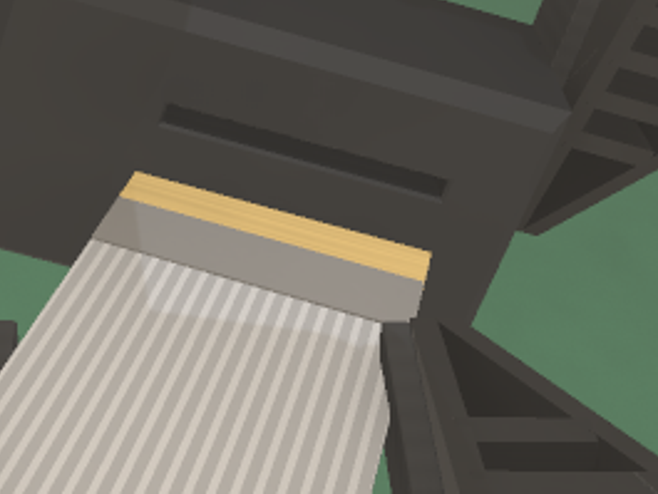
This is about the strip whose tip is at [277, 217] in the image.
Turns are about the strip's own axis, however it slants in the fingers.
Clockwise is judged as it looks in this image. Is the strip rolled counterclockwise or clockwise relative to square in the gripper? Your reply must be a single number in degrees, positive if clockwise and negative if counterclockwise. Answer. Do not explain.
6
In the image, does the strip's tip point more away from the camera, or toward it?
away
